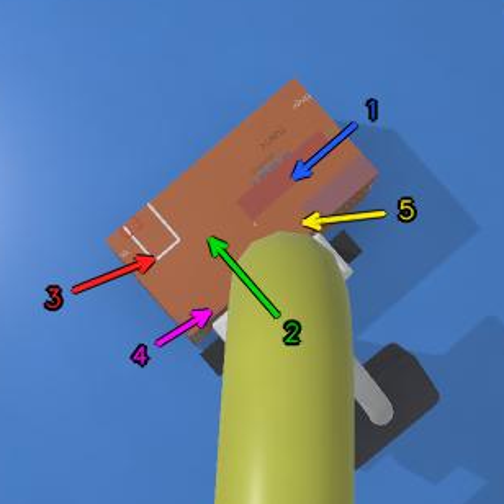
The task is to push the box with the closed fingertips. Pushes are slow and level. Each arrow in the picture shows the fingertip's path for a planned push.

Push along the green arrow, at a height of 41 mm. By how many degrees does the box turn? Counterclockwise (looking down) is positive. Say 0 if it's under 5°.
-16
